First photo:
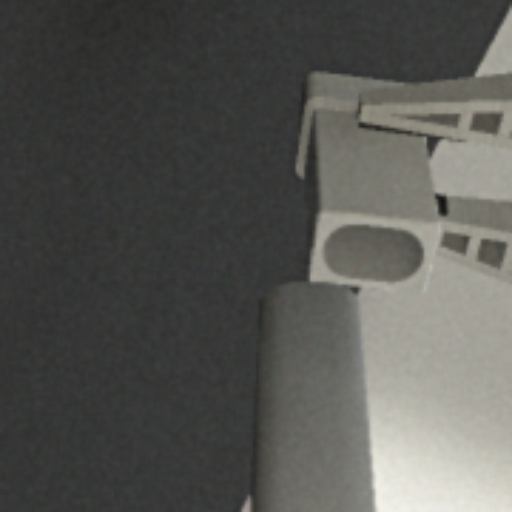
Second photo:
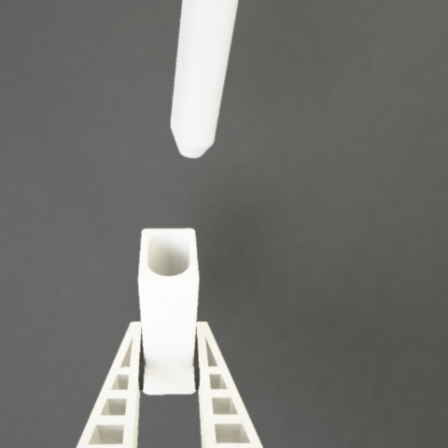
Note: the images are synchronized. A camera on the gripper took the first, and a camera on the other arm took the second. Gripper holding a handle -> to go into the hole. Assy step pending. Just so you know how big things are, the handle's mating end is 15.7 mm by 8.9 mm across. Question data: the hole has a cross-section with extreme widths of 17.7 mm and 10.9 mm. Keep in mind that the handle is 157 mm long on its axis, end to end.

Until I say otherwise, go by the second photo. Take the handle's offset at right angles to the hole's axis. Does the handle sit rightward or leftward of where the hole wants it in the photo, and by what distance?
Rightward, 4.8 mm
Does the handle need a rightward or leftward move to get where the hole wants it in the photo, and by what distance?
Leftward, 4.8 mm
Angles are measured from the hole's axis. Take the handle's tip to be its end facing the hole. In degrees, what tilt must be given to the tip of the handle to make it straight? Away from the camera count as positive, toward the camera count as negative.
+2°
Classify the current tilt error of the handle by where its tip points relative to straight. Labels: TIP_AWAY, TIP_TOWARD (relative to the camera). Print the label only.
TIP_TOWARD
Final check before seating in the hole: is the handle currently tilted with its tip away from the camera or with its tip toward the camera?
It is tilted with its tip 2° toward the camera.
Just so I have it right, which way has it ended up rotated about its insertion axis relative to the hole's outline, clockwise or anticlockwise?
Anticlockwise
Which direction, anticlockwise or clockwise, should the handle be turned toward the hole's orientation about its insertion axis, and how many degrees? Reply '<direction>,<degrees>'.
clockwise,9
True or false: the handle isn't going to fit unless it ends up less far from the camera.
True
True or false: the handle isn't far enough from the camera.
False
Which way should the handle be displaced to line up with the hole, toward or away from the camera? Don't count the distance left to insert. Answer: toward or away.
toward
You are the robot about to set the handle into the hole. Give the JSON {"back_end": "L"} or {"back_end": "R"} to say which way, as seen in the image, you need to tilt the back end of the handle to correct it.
{"back_end": "L"}
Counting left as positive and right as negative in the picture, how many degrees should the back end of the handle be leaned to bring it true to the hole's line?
6°
